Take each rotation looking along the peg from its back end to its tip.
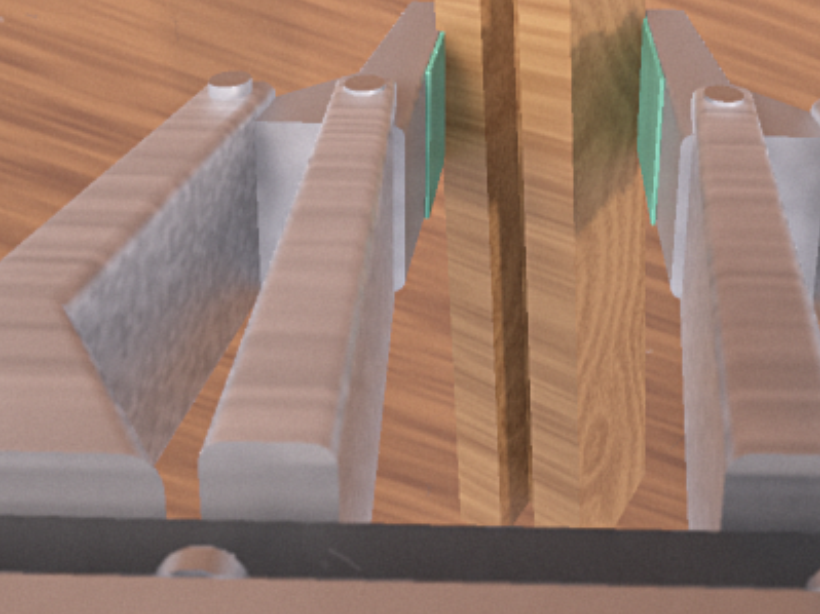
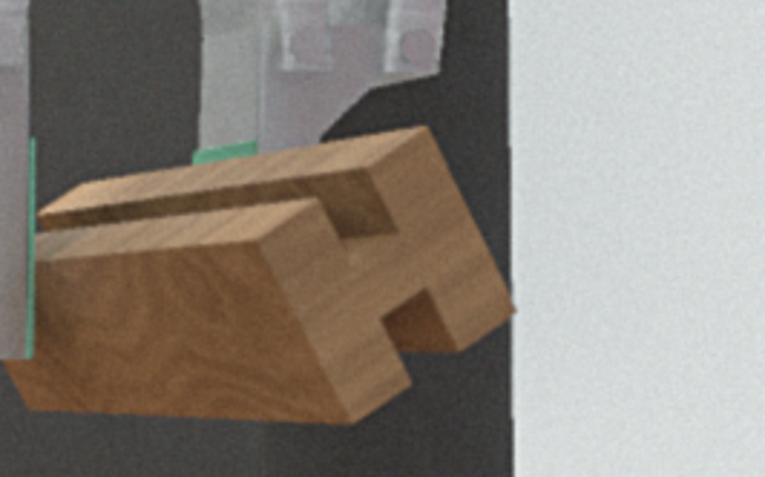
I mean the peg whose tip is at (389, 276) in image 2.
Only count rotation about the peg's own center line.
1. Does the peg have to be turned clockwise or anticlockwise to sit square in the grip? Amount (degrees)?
31.2° anticlockwise
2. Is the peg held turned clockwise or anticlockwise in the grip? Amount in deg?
31.2° clockwise
